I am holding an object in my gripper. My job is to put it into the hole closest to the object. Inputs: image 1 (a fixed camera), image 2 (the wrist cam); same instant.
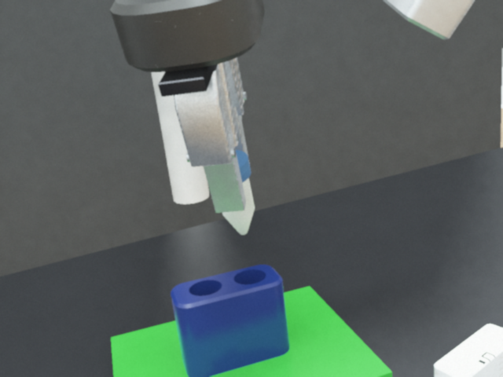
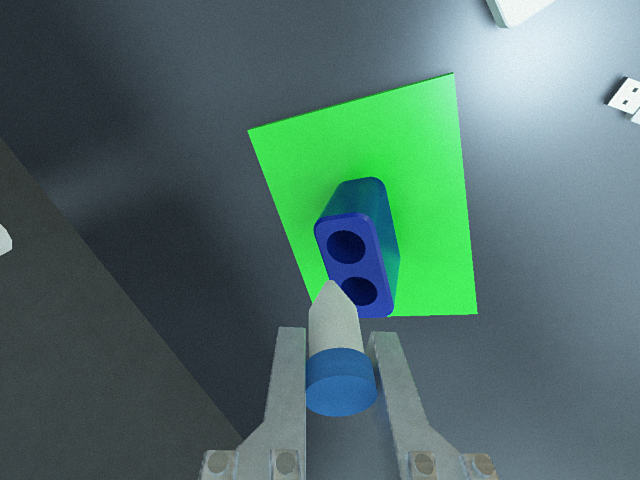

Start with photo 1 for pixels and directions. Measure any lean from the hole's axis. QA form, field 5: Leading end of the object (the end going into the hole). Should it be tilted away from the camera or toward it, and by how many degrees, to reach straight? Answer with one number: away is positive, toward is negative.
-18°
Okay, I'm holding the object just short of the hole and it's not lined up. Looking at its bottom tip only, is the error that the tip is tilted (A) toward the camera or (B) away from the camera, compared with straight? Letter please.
B
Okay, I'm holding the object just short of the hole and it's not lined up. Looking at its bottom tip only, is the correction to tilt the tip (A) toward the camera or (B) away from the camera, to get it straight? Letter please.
A
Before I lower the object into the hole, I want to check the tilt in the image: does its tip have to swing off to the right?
No
